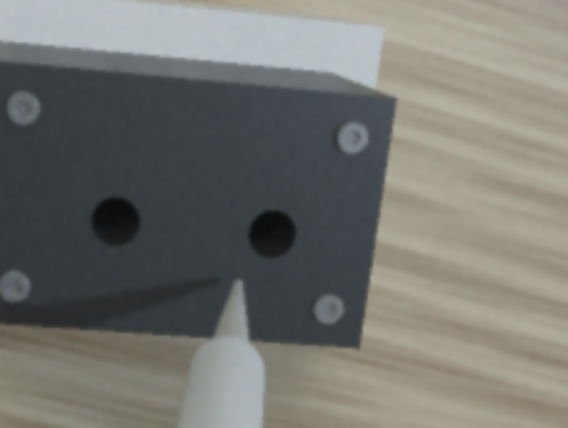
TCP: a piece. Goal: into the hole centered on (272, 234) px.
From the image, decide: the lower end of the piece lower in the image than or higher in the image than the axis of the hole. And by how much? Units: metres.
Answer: lower, 0.006 m

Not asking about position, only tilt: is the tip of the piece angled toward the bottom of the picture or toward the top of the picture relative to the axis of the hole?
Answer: up

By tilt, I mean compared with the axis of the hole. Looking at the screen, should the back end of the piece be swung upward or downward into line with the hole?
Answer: upward

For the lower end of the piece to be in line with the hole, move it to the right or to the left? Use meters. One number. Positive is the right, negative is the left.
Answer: +0.005

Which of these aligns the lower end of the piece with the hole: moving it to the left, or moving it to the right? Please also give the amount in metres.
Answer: right, 0.005 m

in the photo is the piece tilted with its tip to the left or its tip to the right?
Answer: right
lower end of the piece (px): (238, 283)
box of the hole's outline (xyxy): [248, 209, 296, 258]
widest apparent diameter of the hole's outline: 50 px
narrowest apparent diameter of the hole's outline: 47 px
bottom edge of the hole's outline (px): (271, 258)
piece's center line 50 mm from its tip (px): (221, 412)
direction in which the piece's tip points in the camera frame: [0.07, -0.43, 0.90]

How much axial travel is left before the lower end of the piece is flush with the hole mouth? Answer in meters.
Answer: Hard to tell from nearly end-on: probably 0.000 to 0.020 m. A look from the side would help.
